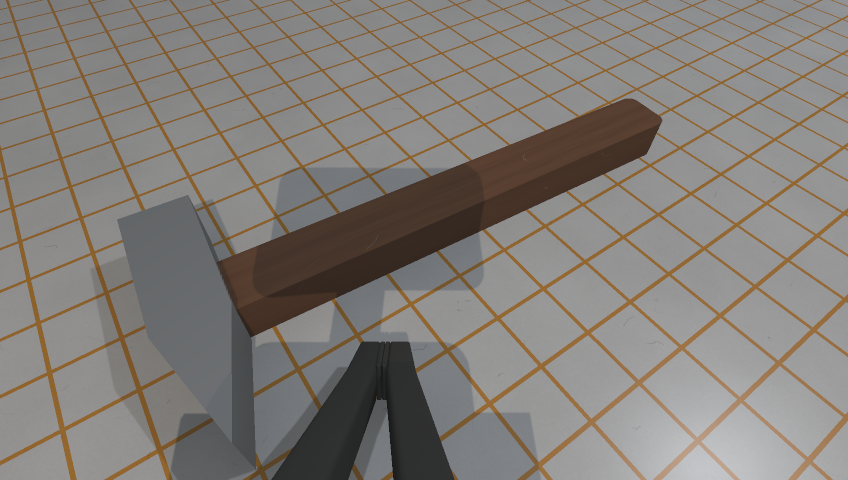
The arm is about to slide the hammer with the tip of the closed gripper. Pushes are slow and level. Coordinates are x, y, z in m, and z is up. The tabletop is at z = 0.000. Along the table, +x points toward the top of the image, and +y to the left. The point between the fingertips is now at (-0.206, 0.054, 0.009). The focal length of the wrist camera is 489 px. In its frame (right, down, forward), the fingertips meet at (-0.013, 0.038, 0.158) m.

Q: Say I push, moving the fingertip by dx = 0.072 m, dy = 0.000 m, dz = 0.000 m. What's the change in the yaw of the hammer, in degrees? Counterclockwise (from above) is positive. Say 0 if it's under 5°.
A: 23

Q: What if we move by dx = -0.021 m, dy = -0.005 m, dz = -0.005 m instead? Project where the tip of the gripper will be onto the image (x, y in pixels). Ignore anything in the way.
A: (399, 429)

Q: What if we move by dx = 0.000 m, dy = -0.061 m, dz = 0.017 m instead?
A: (586, 333)
